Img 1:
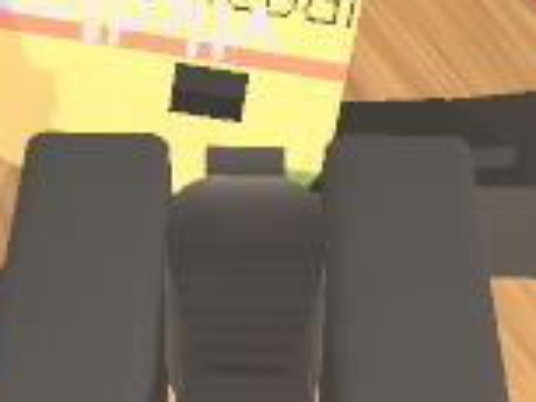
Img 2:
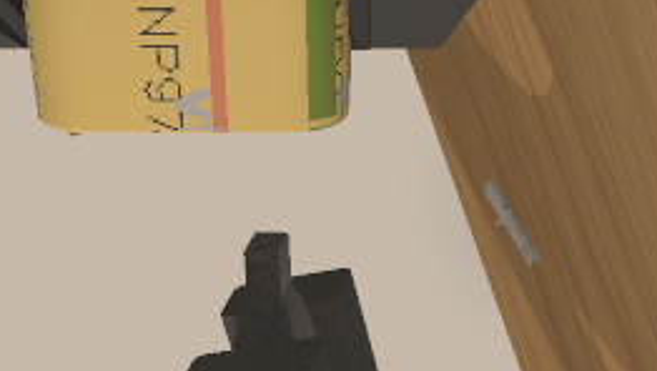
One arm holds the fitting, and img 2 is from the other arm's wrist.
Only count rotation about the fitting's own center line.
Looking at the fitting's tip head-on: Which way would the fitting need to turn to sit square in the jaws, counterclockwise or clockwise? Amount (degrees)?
0°
